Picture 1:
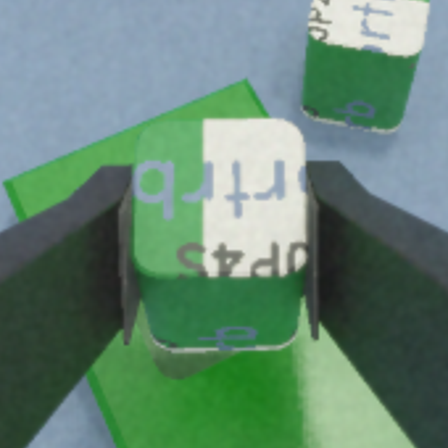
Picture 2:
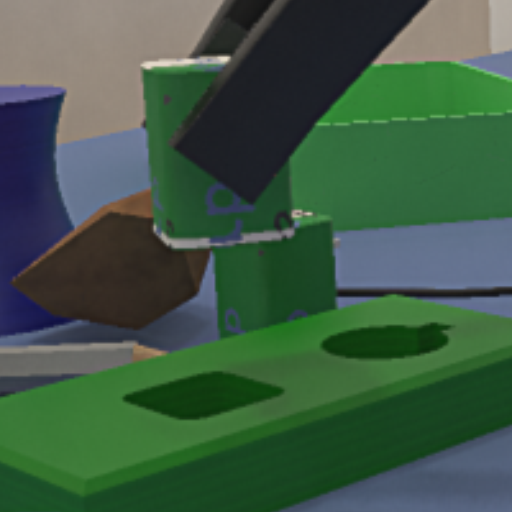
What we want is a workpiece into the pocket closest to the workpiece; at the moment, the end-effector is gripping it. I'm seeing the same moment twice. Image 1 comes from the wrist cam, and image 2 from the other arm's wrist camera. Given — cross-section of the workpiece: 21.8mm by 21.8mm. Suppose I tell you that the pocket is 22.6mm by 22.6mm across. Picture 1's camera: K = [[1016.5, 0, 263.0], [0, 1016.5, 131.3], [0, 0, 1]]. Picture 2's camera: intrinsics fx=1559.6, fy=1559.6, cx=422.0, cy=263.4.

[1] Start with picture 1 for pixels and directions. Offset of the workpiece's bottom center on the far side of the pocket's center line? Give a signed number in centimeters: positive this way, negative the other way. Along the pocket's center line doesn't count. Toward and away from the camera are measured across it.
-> -0.68
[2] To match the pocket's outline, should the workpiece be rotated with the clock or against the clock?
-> against
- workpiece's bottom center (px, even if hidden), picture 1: (224, 281)
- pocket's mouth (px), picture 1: (198, 302)
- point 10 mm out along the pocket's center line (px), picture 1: (195, 282)
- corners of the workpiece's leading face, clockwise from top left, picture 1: (156, 219), (290, 216), (296, 347), (152, 350)
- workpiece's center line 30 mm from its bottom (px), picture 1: (219, 193)
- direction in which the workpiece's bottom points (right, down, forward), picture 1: [-0.01, 0.49, 0.87]
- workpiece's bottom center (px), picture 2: (223, 235)
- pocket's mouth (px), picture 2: (203, 394)
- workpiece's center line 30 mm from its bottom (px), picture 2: (211, 63)
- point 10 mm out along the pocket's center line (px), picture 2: (199, 339)
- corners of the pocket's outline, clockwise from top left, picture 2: (112, 397), (216, 369), (295, 391), (189, 423)
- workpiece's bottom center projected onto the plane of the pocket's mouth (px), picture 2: (233, 382)
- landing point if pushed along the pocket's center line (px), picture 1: (227, 337)
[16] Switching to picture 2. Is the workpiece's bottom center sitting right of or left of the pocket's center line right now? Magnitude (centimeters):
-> right, 0.54 cm
